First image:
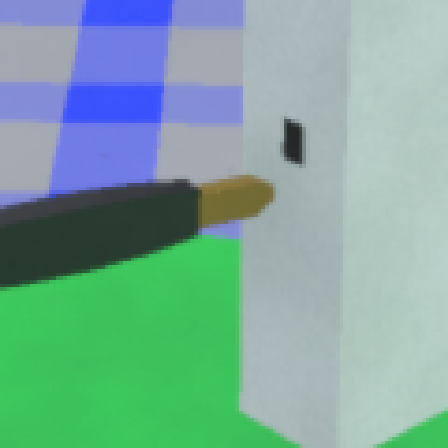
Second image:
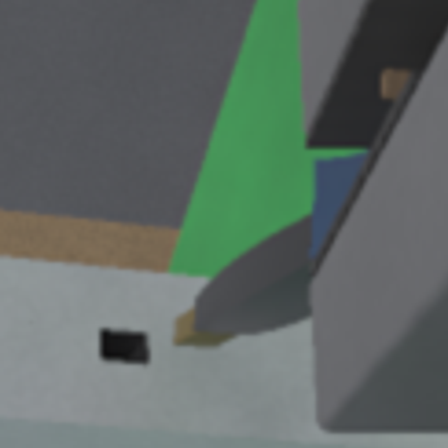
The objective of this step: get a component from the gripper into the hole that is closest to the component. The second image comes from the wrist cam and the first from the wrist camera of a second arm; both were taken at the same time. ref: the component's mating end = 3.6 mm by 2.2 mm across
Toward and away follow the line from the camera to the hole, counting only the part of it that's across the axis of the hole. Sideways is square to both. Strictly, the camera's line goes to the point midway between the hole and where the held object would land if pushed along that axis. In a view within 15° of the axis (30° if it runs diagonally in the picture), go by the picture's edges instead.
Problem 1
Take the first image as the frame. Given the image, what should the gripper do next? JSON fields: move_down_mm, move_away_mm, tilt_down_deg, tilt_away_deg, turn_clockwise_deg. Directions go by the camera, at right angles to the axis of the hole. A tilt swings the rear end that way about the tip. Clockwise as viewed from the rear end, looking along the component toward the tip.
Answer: {"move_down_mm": -3.6, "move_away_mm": -2.5, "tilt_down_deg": 9, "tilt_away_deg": -9, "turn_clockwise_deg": 0}
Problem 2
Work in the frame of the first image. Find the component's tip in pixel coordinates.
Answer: (271, 191)
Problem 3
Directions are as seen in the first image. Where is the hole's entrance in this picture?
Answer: (293, 142)
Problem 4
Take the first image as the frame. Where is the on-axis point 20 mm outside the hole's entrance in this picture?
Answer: (136, 204)
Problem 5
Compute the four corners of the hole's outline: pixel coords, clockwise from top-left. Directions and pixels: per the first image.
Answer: (284, 118), (304, 127), (303, 166), (283, 157)
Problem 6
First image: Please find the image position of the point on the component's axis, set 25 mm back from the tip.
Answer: (37, 241)
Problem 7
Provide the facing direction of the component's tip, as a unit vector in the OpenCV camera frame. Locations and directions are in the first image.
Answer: [0.86, -0.17, 0.47]
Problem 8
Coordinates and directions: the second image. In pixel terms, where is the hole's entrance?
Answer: (124, 346)
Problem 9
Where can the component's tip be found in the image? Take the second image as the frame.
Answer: (186, 338)
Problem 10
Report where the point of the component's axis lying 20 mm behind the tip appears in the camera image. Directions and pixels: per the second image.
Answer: (280, 284)
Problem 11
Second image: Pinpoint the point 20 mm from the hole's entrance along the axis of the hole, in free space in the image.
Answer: (218, 238)
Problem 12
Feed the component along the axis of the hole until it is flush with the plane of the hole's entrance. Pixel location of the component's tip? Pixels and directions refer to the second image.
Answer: (173, 351)
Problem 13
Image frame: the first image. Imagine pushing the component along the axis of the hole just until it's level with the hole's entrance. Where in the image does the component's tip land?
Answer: (292, 182)
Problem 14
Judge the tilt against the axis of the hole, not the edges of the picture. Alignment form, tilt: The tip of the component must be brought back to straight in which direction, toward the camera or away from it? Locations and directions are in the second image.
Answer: The tip must be brought back 11° toward the camera.
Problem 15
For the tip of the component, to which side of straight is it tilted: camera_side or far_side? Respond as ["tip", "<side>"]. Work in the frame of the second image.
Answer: ["tip", "far_side"]
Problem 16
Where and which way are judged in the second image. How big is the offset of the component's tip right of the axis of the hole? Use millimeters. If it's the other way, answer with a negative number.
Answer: +3
